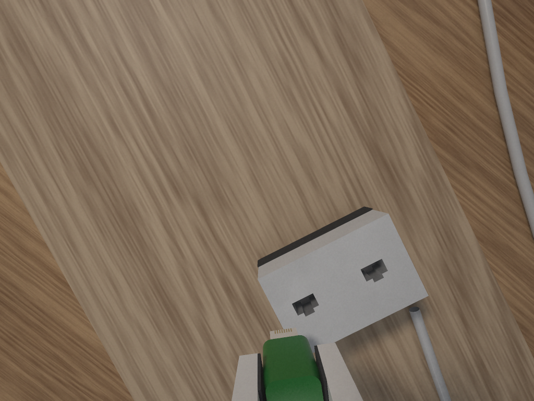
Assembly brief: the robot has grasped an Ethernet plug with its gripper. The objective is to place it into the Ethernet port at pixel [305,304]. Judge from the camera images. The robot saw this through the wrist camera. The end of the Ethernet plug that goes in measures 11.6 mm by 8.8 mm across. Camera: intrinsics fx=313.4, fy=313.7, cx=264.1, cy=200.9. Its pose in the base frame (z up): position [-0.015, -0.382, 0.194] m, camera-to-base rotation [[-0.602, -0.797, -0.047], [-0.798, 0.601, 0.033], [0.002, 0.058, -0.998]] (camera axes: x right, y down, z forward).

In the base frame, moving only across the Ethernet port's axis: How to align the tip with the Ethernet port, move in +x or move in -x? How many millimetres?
2.3 mm -x
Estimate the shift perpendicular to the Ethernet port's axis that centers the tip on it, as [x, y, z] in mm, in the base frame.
[-2.3, -13.5, 0.0]
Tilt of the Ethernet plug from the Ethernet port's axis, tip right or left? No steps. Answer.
Left
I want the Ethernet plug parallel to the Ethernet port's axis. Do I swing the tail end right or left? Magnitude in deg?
2° left
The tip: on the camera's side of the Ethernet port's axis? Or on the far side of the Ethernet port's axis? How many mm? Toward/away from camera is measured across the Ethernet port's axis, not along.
3.4 mm to the far side
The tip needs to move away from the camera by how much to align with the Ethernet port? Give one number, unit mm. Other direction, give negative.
-3.4
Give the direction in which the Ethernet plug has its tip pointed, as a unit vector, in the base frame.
[-0.06, 0.06, -1.00]
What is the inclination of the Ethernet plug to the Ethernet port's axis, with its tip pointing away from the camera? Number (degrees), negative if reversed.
5
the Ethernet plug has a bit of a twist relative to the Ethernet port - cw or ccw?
cw
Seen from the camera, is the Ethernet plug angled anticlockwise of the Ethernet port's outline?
No
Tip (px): (283, 336)
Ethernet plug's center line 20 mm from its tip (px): (287, 358)
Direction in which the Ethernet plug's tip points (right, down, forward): [-0.01, 0.03, 1.00]
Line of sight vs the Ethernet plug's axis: 22°
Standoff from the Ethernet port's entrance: 20.6 mm
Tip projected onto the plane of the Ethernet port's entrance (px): (281, 316)
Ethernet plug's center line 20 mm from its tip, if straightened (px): (287, 362)
